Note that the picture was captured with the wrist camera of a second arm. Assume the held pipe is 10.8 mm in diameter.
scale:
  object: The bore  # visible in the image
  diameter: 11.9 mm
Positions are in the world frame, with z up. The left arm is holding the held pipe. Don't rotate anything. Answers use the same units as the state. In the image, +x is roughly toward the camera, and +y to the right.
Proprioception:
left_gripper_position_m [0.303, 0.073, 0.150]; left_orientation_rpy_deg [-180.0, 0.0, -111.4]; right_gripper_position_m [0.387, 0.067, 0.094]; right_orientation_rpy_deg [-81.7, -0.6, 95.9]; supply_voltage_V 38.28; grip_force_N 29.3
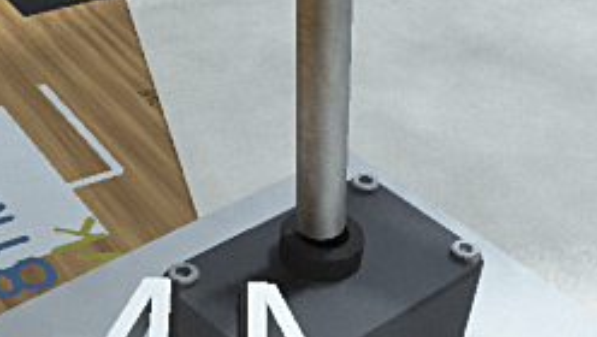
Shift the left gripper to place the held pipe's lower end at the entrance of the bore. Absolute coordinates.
[0.300, 0.074, 0.146]
